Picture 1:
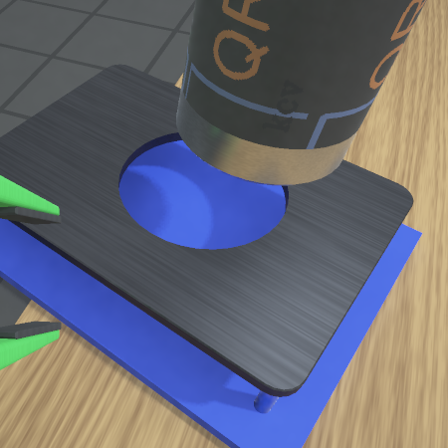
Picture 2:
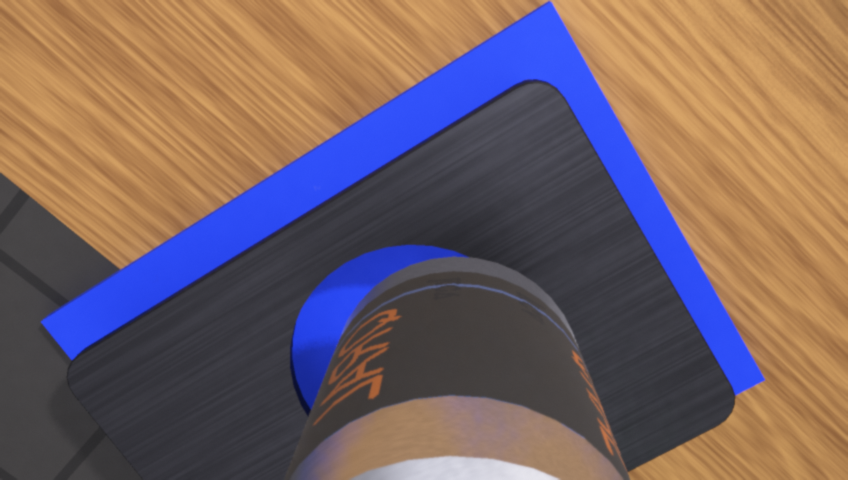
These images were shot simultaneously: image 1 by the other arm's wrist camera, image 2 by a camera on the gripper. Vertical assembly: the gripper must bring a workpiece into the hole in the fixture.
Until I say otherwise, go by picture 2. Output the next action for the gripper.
Tilt the workpiece's back end 5° away from the viewer, pivoting on its leading end. Shift the workpiece 9 mm to the left and 10 mm away from the viewer. Then push it straight in.
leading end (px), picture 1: (257, 134)
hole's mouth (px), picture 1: (202, 183)
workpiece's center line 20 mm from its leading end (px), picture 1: (280, 67)
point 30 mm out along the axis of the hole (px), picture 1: (216, 105)
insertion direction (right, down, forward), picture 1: [-0.01, 0.59, 0.81]
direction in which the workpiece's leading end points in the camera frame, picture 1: [-0.07, 0.62, 0.78]
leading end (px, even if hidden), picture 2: (456, 371)
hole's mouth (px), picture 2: (414, 363)
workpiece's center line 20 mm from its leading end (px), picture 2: (456, 414)
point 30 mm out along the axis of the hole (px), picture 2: (409, 431)
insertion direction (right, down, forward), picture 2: [0.02, -0.29, 0.96]
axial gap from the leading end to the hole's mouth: 24 mm
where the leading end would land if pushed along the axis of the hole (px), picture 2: (455, 324)
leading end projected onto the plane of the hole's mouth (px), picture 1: (241, 195)
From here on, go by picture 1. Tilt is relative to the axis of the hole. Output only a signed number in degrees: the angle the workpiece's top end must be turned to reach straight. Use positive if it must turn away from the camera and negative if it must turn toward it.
-3
